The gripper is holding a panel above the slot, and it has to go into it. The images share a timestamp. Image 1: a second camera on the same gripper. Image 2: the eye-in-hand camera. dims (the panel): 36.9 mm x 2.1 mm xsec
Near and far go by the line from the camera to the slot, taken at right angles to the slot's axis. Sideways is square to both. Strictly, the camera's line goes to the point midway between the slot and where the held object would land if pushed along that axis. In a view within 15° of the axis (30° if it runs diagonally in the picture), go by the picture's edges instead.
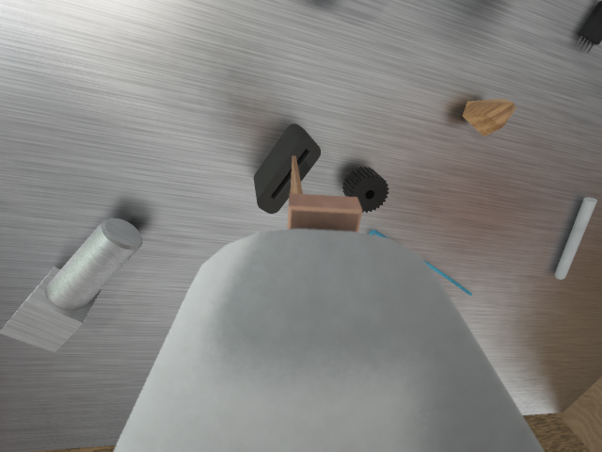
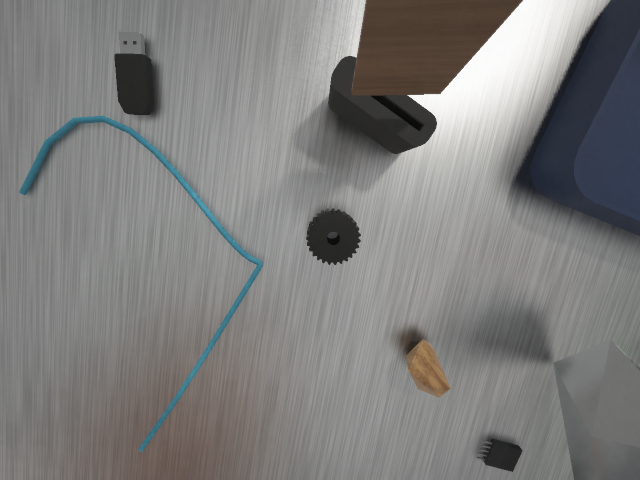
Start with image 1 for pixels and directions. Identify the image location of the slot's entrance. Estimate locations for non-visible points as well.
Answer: (290, 175)
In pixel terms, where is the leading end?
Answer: (292, 186)
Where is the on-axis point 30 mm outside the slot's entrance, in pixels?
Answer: (298, 194)
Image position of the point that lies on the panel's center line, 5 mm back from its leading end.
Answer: (292, 189)
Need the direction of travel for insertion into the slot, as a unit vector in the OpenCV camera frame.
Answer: [-0.18, -0.50, 0.85]
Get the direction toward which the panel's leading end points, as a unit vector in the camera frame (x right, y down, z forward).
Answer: [-0.07, -0.53, 0.84]
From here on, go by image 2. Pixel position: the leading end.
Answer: (395, 92)
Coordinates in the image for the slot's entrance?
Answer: (389, 104)
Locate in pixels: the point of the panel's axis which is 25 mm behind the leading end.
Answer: (409, 64)
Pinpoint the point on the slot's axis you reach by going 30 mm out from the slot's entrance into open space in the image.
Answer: (406, 85)
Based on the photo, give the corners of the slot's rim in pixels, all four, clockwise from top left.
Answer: (357, 77), (423, 125), (419, 131), (353, 83)
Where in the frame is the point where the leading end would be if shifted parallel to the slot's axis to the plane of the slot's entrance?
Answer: (387, 102)
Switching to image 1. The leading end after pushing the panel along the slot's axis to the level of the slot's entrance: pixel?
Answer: (288, 176)
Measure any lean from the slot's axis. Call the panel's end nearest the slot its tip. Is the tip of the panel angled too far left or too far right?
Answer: Too far right
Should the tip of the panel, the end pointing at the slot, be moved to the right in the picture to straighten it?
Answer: No
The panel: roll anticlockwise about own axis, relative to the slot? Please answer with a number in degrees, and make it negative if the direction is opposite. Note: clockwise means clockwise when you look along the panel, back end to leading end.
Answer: 34
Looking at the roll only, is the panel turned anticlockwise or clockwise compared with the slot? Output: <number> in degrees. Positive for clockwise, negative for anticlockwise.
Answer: -34
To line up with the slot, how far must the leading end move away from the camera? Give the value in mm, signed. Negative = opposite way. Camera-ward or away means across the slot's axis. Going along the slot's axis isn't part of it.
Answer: -0.3
